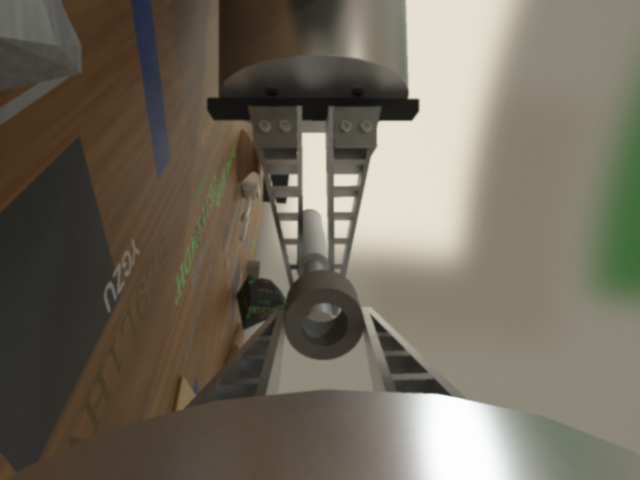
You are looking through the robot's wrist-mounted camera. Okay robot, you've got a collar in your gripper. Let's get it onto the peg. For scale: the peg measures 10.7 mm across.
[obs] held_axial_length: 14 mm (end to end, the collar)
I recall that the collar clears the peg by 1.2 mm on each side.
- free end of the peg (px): [318, 324]
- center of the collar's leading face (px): [321, 302]
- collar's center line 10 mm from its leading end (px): [323, 318]
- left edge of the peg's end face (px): [304, 326]
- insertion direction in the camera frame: [-0.05, -0.29, 0.96]
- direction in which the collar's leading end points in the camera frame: [-0.05, -0.29, 0.96]
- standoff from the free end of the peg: 19.5 mm
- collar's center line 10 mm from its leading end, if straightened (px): [323, 318]
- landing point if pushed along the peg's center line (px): [319, 278]
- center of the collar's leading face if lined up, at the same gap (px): [321, 354]
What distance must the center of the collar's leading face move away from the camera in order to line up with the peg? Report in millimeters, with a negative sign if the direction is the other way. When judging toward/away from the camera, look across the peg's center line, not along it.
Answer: +17.8
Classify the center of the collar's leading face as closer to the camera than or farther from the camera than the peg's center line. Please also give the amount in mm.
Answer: 17.8 mm closer
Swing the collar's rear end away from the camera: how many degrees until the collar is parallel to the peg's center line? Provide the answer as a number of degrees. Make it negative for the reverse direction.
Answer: 0
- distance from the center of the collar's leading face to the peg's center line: 17.9 mm
